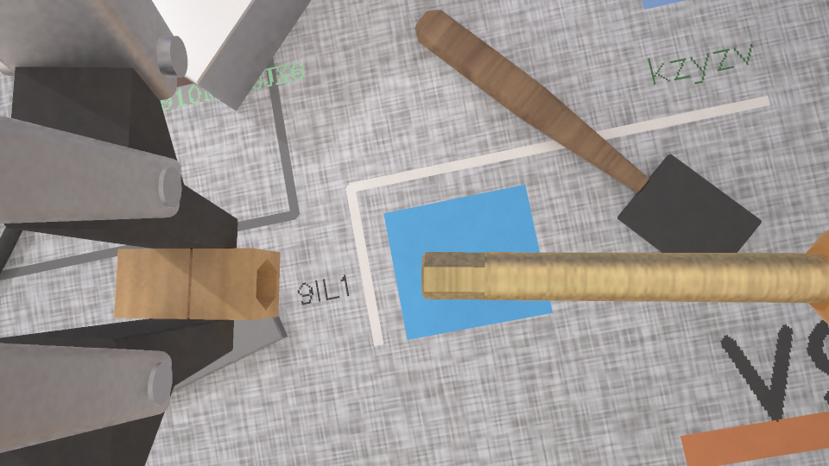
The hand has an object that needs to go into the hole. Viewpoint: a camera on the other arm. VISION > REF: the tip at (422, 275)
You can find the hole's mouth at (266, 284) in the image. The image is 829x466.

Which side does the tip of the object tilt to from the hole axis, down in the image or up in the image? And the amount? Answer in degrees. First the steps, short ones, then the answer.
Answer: Tip at (422, 275)
50 mm back along its center line: (737, 277)
If it were straight, that would be at (751, 276)
The difference has a component of 0.6 px down in the image
At about 6.5 px/mm, that's 0.6 / 6.5 = 0.1 mm
Its back end leans asin(0.1 / 50) = 0° that way
Final answer: 0 degrees
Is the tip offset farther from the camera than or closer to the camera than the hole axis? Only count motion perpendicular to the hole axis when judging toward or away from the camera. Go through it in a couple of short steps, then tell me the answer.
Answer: Tip at (422, 275), hole at (266, 284)
Gap along the axis ≈ 25.5 mm
Pushed straight in, it lands at (275, 275)
Its miss has a component of 8.6 px farther from the camera
Scale that way ≈ 2.55 px/mm
Offset = 8.6 / 2.55 = 3.4 mm
Final answer: farther
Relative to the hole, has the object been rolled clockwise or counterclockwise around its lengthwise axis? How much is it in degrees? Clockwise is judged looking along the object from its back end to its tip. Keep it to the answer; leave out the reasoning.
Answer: 11 degrees counterclockwise
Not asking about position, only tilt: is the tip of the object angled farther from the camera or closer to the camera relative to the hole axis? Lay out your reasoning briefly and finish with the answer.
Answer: Tip at (422, 275)
50 mm back along its center line: (737, 277)
If it were straight, that would be at (751, 276)
The difference has a component of 12.7 px farther from the camera
At about 2.84 px/mm, that's 12.7 / 2.84 = 4.5 mm
Its back end leans asin(4.5 / 50) = 5° that way, so its tip points closer to the camera
Final answer: closer
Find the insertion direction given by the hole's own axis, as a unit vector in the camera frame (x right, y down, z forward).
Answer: [-0.99, 0.01, 0.15]
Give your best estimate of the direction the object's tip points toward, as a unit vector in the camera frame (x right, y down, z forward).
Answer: [-1.00, 0.00, 0.06]
